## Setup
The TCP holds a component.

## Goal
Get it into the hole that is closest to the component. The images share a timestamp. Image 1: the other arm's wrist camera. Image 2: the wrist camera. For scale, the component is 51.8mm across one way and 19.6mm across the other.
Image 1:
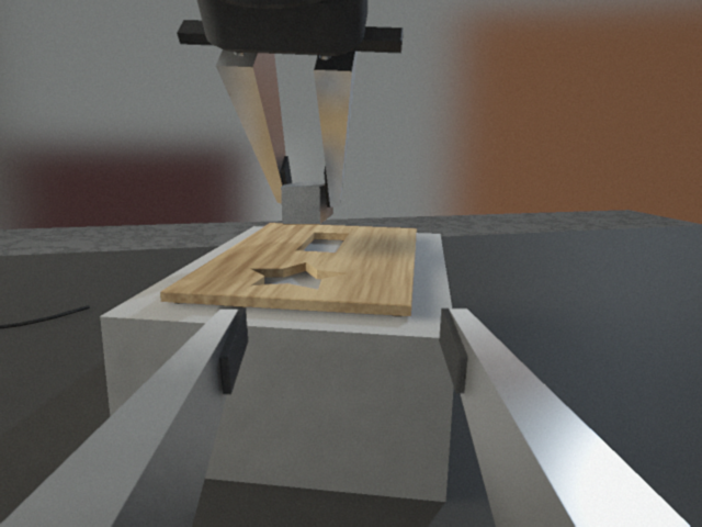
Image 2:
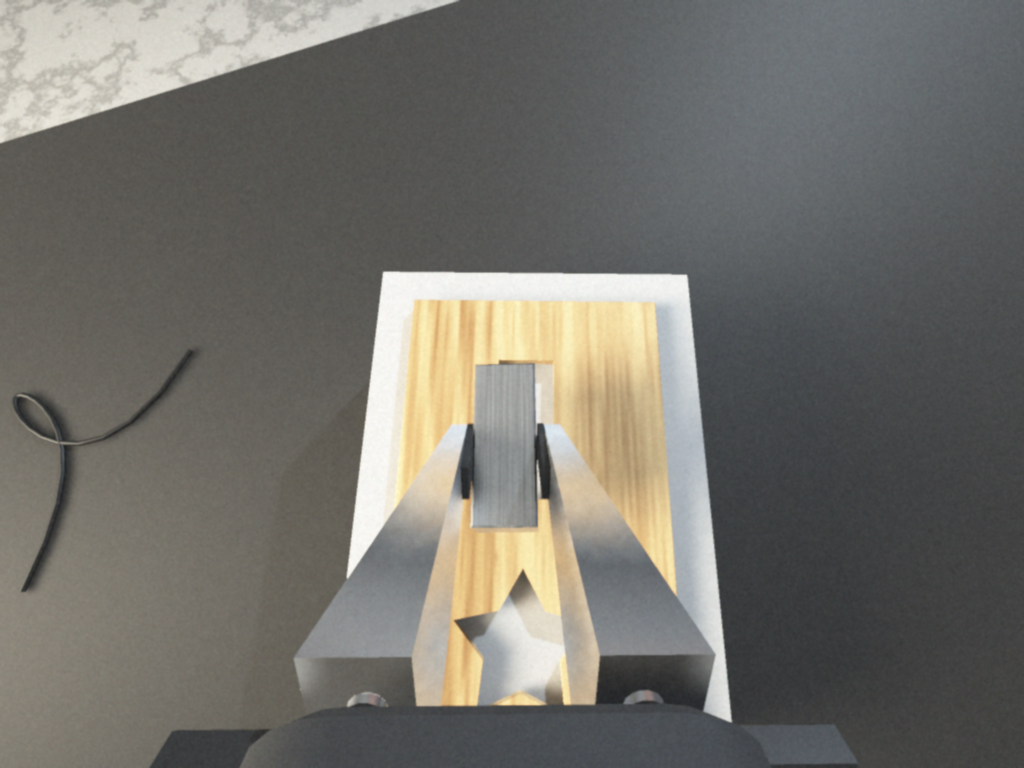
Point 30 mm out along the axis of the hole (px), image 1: (324,190)
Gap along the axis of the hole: 14.9 mm
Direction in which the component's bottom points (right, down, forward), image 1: [0.01, 0.98, 0.19]
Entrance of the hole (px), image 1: (324,241)
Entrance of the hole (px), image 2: (525,426)
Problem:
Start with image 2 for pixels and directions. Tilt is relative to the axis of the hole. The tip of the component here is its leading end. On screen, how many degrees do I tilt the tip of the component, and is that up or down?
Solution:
3°, up
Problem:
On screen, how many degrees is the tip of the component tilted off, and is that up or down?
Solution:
3°, down
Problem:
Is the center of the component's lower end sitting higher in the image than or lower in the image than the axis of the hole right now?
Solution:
Lower
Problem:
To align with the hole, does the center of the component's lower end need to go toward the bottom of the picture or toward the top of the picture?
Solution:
Up
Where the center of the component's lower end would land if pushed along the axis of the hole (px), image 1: (310,245)
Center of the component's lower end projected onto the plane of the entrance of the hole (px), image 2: (509,461)
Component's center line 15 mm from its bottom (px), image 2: (505,444)
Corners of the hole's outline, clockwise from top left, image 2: (498,359), (553,360), (554,499), (493,498)
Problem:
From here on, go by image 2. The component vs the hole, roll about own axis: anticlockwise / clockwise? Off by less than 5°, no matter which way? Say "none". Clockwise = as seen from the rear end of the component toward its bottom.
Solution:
none
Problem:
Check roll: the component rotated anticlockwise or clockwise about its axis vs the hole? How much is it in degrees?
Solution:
2° anticlockwise
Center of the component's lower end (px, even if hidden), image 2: (508,454)
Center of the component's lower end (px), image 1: (310,219)
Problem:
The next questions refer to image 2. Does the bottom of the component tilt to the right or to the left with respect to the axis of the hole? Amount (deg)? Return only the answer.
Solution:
2° right
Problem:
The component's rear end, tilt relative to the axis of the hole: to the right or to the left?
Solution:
Left
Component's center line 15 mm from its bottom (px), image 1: (309,192)
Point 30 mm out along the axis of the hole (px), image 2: (525,405)
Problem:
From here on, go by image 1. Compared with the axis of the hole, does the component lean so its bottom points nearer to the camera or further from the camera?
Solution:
Nearer
